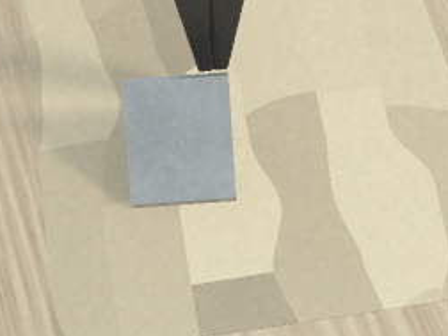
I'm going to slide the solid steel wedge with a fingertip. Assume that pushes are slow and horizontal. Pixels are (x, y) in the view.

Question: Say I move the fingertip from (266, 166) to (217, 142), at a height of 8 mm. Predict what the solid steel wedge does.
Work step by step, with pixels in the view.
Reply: In the view, it goes mostly left.
The center of mass is at (179, 138). Projected to the push's height, it's at (179, 146).
The push's line passes above the center of mass.
Pushing left, above the center of mass, turns it counterclockwise.
Answer: It slides, and turns counterclockwise by about 15° (seen from above).
